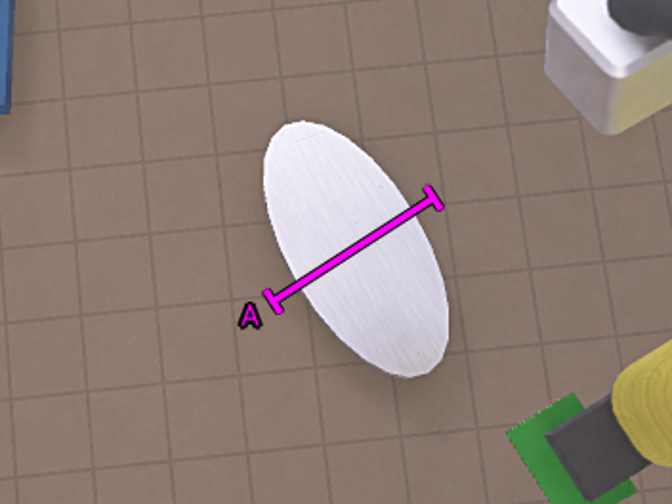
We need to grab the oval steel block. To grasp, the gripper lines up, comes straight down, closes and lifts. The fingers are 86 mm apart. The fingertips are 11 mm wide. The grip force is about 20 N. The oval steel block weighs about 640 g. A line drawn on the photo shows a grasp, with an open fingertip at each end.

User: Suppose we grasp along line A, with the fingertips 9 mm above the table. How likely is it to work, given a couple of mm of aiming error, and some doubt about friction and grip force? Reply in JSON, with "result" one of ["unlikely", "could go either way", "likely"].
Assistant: {"result": "likely"}
